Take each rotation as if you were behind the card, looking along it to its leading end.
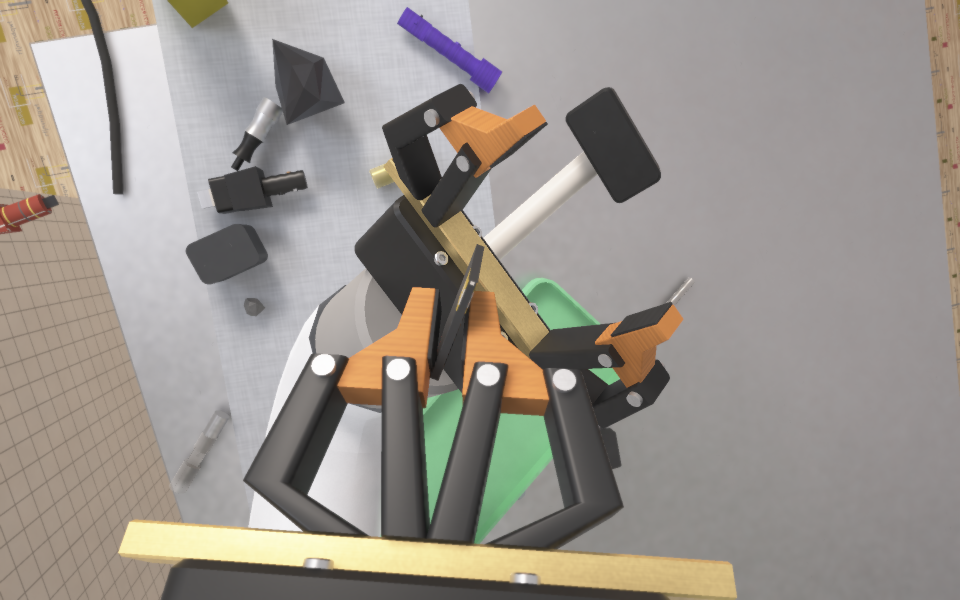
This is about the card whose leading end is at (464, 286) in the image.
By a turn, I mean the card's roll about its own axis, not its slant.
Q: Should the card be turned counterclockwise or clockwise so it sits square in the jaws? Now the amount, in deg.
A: counterclockwise, 18.3°
